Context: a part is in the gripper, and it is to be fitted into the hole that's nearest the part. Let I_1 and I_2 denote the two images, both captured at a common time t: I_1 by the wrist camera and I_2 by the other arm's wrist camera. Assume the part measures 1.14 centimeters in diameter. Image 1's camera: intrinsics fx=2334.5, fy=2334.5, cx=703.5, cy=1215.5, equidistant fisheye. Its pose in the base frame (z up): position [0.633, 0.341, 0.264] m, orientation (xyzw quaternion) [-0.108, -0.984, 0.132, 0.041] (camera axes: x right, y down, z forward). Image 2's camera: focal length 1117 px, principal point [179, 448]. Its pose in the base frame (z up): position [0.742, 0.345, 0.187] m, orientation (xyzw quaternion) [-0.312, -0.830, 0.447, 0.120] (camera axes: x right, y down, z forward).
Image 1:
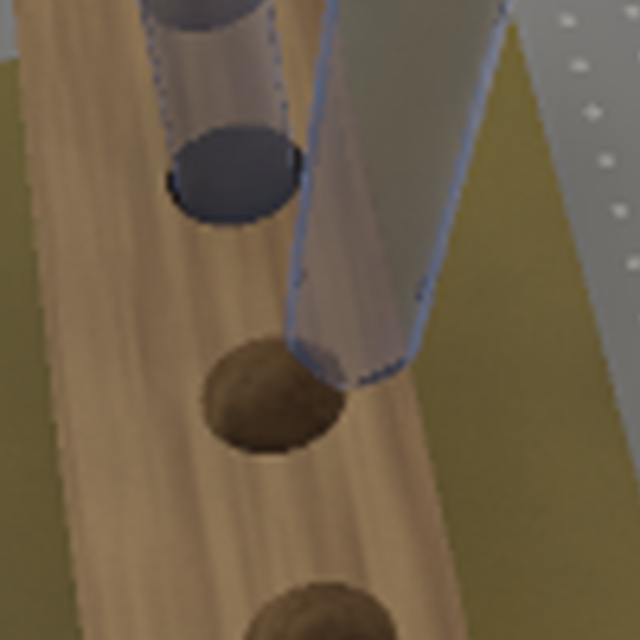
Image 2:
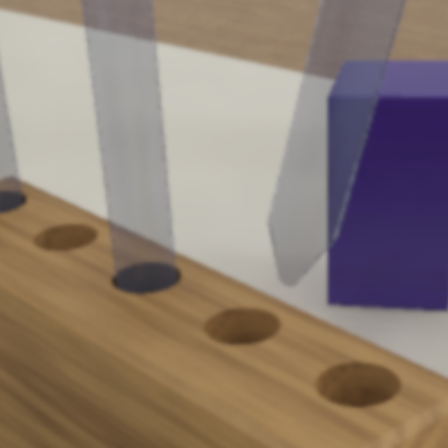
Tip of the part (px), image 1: [343, 374]
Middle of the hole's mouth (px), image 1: [273, 394]
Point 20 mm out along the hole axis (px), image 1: [248, 255]
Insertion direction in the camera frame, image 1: [-0.05, 0.27, 0.96]
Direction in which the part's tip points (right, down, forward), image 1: [-0.22, 0.07, 0.97]
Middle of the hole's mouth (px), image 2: [242, 325]
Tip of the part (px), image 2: [287, 281]
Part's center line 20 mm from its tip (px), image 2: [316, 173]
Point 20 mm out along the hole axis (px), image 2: [236, 217]
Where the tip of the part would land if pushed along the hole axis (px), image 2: [289, 322]
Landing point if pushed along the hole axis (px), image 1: [351, 426]
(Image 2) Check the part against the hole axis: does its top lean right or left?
Right
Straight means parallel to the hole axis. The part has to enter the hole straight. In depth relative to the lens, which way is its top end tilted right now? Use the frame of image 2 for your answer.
Toward the lens
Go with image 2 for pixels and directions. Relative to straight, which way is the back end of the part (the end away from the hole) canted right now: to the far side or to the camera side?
Camera side
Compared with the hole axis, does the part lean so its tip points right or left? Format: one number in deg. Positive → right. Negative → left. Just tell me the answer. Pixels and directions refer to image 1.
-7
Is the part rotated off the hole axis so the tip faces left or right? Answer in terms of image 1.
Left
